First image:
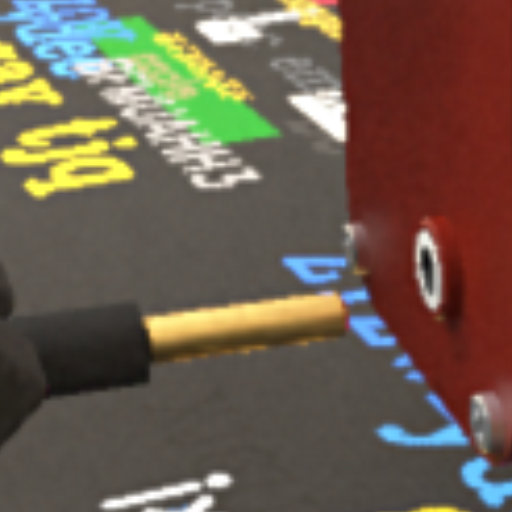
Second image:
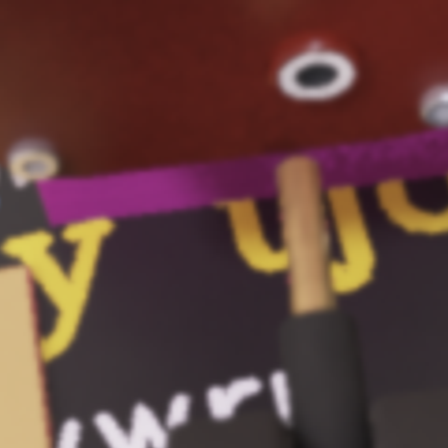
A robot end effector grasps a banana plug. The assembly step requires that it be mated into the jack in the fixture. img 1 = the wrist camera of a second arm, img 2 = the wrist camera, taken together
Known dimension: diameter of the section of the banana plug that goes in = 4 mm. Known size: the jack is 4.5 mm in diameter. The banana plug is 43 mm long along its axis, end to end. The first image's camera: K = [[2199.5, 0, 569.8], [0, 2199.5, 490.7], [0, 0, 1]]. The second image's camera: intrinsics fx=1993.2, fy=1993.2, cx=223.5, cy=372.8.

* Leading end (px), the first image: (345, 314)
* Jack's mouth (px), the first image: (428, 270)
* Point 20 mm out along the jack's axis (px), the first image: (201, 301)
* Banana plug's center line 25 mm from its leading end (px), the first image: (58, 354)
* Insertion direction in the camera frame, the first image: [0.94, -0.16, 0.31]
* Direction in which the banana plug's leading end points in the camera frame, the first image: [0.94, -0.16, 0.31]
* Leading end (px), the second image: (297, 165)
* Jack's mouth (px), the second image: (316, 75)
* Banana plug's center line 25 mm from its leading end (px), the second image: (326, 396)
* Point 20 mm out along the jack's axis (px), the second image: (340, 254)
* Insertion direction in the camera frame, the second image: [-0.09, -0.87, 0.48]
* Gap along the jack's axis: 6.9 mm
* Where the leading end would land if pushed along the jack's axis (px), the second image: (290, 106)
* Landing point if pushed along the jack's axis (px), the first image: (420, 303)

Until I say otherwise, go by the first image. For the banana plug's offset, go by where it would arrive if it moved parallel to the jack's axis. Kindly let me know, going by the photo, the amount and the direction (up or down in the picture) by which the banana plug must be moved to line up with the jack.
Up, 2.7 mm

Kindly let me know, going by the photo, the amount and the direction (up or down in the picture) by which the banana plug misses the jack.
Down, 2.7 mm

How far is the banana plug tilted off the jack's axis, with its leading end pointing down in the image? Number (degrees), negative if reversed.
0

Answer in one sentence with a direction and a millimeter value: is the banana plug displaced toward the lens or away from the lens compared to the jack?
It is displaced 4.3 mm away from the lens.
